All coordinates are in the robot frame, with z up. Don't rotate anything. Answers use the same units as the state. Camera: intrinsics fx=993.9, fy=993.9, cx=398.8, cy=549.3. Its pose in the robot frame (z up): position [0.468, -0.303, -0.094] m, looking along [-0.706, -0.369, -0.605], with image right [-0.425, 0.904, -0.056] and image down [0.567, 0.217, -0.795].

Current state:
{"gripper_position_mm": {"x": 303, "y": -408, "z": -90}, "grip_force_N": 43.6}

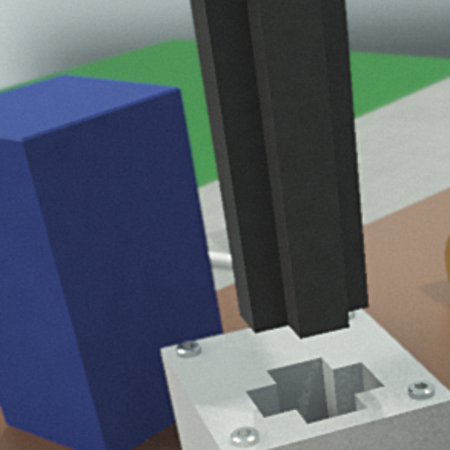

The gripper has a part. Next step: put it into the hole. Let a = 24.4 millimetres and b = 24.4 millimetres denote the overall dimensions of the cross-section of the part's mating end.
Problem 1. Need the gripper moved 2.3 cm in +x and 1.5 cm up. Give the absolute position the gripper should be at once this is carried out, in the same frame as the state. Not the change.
{"x": 326, "y": -408, "z": -75}
